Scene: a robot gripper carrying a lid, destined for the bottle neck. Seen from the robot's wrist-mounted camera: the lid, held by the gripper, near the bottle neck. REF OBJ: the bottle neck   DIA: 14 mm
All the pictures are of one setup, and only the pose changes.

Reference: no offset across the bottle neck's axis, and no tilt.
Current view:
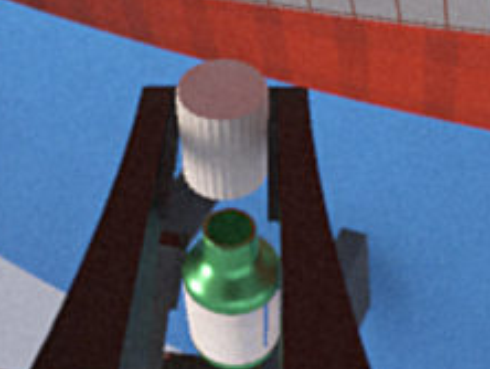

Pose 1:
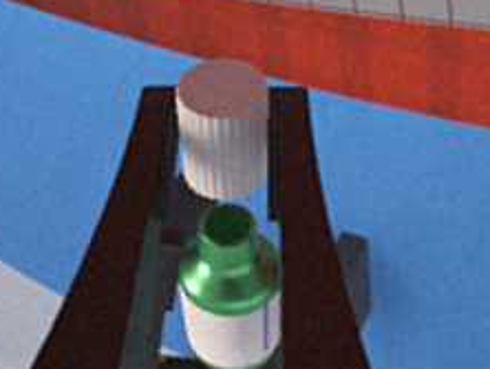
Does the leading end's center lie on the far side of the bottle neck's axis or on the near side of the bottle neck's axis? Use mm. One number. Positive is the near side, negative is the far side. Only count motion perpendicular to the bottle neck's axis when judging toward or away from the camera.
-4.6
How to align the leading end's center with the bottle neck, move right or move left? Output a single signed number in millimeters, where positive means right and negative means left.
-0.4
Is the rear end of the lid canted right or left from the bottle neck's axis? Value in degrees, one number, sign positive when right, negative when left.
0
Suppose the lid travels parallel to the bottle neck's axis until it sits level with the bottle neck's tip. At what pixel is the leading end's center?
(228, 209)

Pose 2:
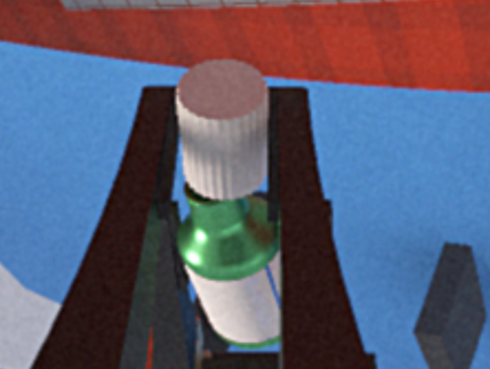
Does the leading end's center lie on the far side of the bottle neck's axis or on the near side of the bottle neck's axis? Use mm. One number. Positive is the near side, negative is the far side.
3.7
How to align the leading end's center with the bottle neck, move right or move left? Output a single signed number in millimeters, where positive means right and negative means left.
-4.5
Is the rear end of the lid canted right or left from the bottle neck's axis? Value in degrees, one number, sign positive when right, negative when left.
9
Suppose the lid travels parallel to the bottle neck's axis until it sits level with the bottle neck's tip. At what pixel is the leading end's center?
(232, 188)

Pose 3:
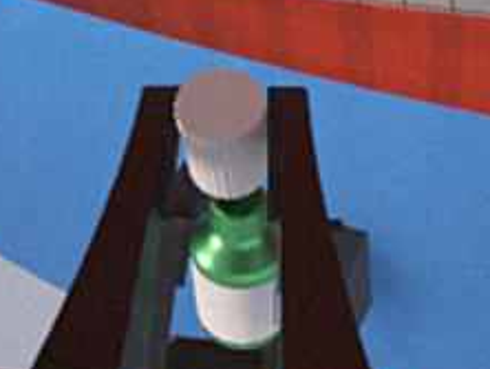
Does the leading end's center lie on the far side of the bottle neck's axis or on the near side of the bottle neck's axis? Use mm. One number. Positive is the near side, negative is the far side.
-0.8
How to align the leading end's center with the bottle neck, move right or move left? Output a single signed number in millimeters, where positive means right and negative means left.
1.7
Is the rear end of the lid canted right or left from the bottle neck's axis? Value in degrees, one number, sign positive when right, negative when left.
-3
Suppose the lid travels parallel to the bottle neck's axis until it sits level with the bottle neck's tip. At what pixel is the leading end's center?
(231, 195)

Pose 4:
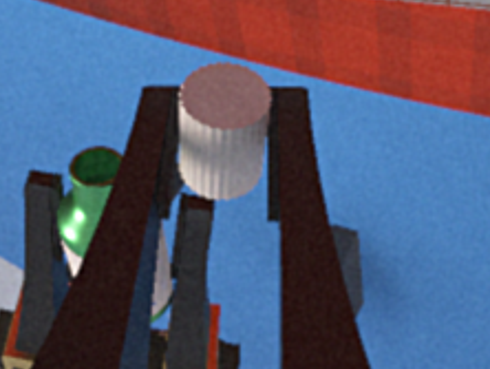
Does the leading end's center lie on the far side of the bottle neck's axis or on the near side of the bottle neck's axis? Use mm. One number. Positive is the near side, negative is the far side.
6.6
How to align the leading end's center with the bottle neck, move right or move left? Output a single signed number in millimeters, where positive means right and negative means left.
-29.1
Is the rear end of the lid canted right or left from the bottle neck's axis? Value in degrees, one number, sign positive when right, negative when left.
3
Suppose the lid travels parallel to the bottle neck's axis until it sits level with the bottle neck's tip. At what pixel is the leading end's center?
(221, 171)

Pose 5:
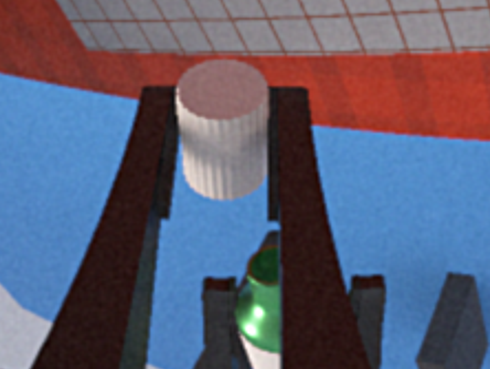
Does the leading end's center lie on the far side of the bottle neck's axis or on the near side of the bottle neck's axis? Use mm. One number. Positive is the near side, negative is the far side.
-6.6
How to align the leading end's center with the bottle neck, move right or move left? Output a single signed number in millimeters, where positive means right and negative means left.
4.4
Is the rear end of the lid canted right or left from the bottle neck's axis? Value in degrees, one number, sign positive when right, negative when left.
8
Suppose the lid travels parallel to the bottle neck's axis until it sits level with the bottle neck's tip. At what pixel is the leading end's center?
(250, 250)

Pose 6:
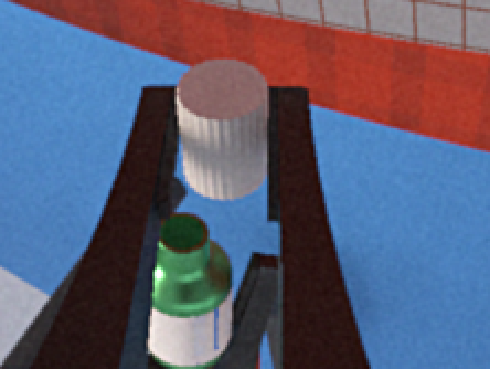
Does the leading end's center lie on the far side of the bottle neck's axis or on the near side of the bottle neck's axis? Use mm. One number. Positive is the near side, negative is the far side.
0.8
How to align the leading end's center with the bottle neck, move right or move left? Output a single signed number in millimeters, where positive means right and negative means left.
-10.7
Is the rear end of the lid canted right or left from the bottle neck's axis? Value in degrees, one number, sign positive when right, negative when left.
-3
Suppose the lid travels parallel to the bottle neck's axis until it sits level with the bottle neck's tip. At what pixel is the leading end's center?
(224, 234)

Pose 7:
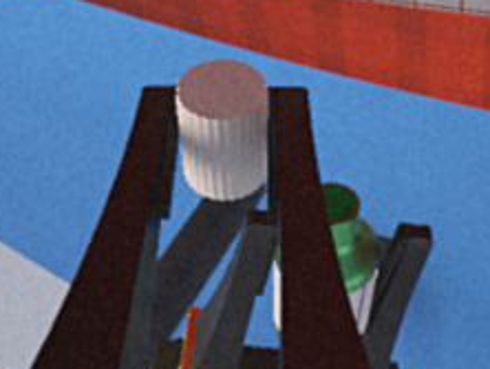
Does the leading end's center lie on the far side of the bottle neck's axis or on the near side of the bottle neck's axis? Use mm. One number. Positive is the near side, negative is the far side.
-1.5
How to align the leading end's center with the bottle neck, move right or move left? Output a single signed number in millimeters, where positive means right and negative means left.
24.9
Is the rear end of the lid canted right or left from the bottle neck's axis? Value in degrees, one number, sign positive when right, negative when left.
0
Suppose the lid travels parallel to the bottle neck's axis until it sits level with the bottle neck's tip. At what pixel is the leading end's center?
(227, 198)
